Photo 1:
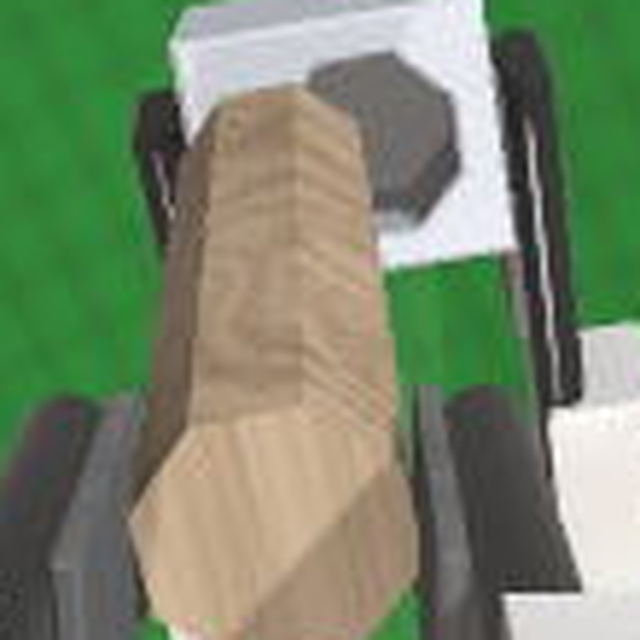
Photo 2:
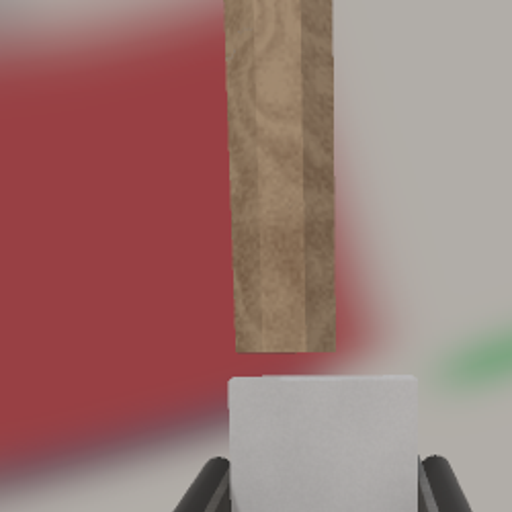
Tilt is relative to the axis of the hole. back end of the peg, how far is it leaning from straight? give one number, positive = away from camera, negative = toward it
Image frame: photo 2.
-5.8°
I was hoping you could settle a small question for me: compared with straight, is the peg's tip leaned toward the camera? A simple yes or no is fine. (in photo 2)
No
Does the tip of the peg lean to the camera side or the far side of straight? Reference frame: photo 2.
It leans to the far side, by 5.8°.
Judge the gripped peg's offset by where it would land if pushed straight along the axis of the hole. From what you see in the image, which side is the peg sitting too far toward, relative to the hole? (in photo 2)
The left
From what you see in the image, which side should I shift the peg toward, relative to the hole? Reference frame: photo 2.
The right
